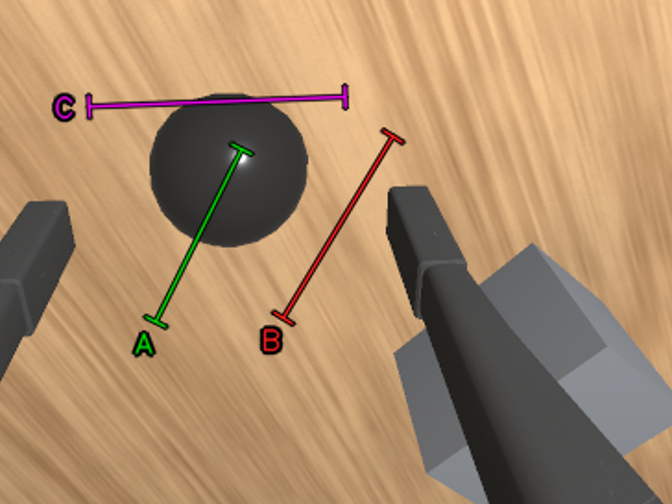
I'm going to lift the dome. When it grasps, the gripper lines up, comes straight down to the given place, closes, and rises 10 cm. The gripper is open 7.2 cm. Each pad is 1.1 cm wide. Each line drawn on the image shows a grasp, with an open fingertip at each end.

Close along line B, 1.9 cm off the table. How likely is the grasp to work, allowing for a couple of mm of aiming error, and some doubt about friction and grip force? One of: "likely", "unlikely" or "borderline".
unlikely
